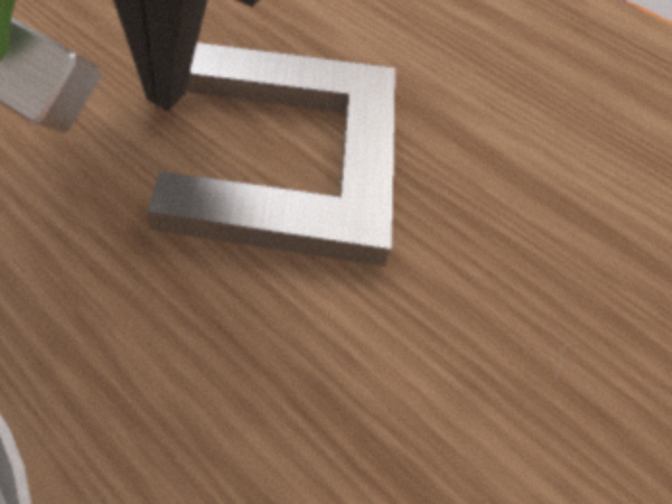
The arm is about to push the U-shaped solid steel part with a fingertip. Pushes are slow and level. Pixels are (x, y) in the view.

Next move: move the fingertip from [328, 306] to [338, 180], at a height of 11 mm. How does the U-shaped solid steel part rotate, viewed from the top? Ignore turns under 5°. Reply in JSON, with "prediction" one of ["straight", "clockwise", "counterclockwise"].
{"prediction": "counterclockwise"}
